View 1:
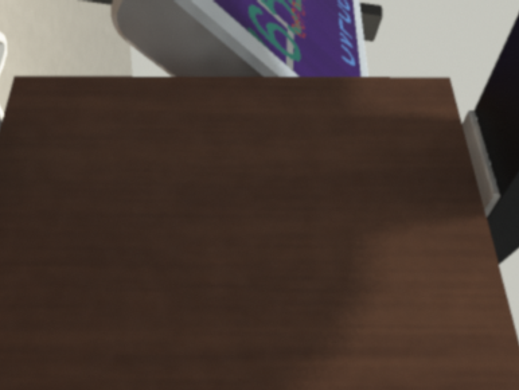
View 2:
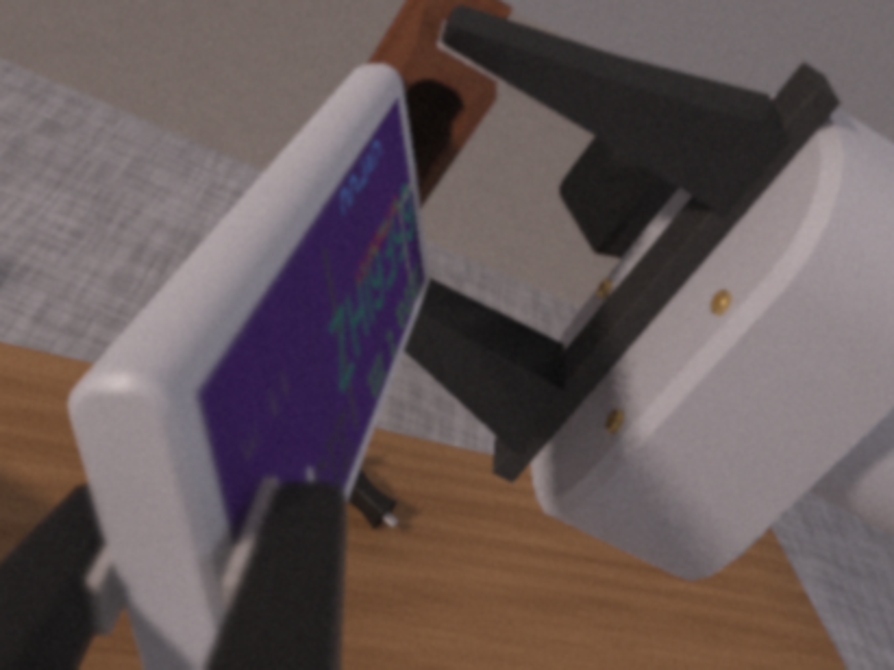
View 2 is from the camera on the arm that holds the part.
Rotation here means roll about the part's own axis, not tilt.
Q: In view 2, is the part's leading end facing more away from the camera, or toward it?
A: away

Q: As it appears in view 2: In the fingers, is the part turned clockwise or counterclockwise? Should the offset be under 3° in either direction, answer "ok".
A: counterclockwise
